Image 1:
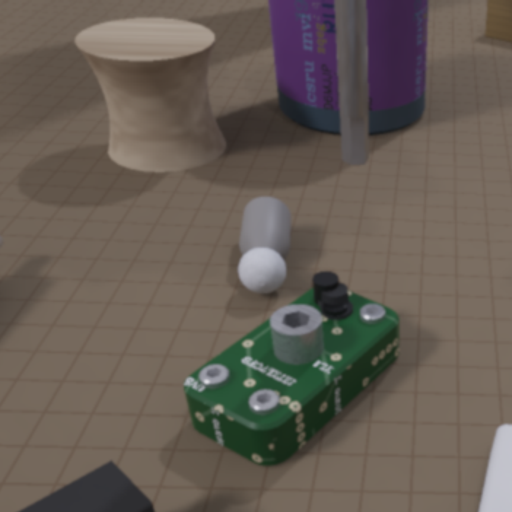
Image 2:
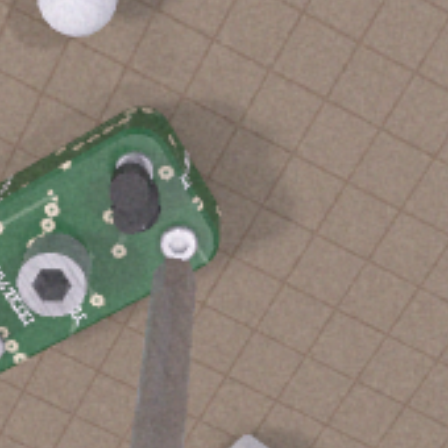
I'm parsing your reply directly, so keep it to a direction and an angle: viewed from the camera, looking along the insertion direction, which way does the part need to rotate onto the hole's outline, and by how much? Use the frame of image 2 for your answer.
counterclockwise 9.2°

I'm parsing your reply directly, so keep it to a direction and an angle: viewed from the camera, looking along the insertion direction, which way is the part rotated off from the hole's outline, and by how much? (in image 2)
clockwise 9.2°

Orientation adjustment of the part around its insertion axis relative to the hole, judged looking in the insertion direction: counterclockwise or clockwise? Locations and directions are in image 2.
counterclockwise

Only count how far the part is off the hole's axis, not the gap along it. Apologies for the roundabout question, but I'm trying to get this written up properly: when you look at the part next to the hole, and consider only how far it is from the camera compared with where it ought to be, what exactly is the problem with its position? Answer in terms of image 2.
It's too close to the camera

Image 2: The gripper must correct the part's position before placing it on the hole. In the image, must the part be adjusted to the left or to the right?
To the left

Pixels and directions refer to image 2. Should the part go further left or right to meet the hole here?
left
